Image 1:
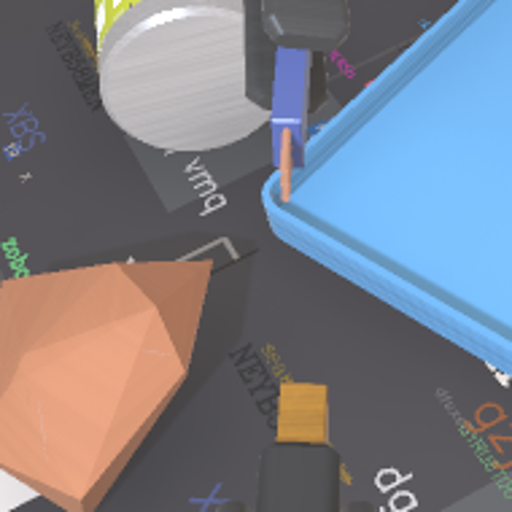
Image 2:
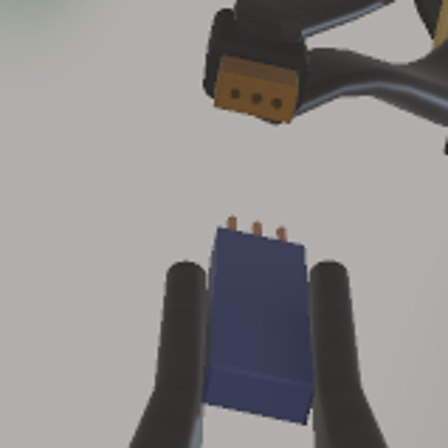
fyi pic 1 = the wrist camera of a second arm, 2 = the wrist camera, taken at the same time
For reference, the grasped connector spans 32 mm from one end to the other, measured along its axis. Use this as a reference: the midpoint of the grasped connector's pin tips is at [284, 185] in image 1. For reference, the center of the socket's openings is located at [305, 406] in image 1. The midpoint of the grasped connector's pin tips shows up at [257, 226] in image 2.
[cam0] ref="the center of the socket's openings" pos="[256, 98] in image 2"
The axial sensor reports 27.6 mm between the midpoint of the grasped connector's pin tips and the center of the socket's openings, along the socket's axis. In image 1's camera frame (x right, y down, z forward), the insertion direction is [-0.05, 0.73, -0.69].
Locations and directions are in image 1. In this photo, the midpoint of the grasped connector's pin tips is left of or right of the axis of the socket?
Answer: left
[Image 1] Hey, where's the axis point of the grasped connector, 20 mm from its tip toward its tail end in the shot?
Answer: [294, 58]
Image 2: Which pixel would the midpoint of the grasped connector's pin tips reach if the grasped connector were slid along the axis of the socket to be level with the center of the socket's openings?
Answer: [256, 128]
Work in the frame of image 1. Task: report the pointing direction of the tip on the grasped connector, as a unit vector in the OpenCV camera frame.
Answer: [-0.05, 0.73, -0.69]
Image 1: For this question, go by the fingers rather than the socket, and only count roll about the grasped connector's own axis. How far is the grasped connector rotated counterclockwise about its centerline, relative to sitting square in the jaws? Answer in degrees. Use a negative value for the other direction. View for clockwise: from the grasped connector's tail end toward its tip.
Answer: -13.0
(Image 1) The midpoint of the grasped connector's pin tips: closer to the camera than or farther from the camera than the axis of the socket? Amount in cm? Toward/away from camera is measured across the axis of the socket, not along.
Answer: closer, 0.06 cm
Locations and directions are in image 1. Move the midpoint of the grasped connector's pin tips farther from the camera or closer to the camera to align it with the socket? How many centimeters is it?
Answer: farther, 0.06 cm
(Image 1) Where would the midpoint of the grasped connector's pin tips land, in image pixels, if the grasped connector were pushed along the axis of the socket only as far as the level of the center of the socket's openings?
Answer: [268, 401]
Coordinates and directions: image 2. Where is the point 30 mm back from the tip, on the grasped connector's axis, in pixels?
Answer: [258, 384]
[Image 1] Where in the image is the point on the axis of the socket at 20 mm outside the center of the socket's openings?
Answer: [313, 244]
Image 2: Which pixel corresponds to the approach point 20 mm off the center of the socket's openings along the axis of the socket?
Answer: [256, 162]
